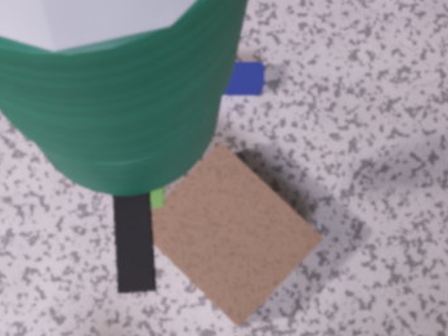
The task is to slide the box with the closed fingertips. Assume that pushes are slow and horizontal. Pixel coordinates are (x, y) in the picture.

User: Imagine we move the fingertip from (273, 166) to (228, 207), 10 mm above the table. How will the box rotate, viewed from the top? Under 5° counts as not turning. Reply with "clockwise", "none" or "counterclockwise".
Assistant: counterclockwise
